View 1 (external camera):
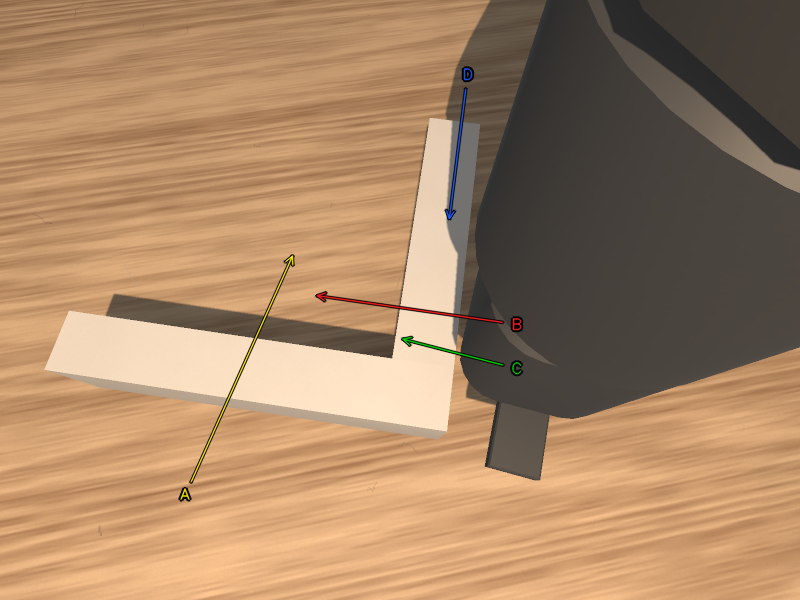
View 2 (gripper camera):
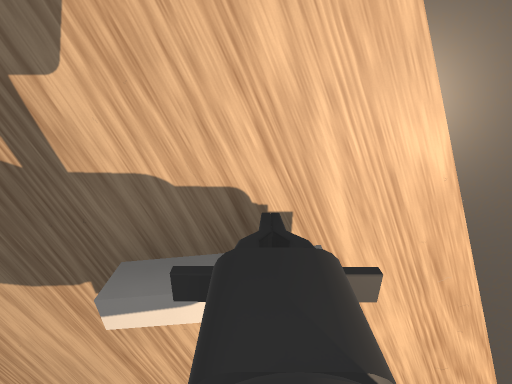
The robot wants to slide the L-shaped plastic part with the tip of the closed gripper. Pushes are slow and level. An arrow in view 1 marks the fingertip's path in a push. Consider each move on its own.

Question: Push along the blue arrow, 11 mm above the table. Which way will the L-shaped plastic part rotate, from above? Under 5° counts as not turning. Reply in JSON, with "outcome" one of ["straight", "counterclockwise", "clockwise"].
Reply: {"outcome": "clockwise"}

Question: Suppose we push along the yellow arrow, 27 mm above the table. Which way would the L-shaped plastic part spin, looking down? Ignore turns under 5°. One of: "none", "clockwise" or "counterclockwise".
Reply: clockwise
